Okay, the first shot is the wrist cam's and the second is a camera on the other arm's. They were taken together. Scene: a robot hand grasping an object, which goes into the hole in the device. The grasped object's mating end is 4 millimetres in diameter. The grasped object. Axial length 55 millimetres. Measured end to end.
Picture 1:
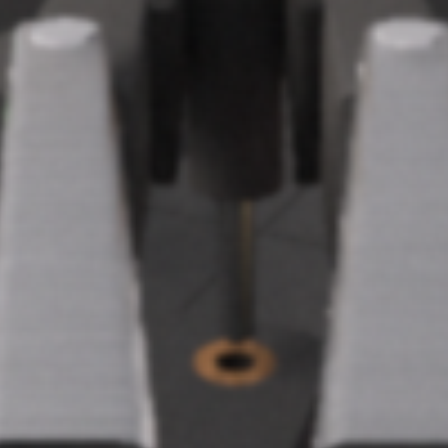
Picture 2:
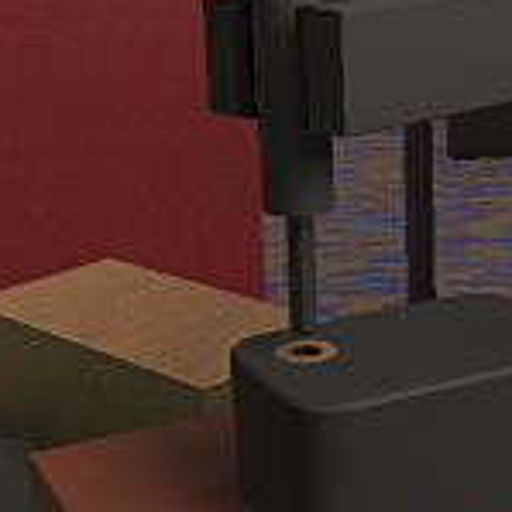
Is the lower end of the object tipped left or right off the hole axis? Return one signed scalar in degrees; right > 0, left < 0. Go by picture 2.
0
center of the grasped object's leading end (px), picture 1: (235, 337)
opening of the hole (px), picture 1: (235, 361)
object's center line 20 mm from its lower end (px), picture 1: (236, 163)
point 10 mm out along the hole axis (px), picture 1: (235, 277)
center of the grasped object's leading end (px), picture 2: (303, 332)
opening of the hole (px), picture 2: (305, 351)
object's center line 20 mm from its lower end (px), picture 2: (297, 193)
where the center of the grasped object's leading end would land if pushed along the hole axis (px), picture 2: (304, 351)
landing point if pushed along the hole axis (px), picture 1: (235, 361)
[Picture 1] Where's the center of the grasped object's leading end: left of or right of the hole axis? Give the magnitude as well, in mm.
0.1 mm right
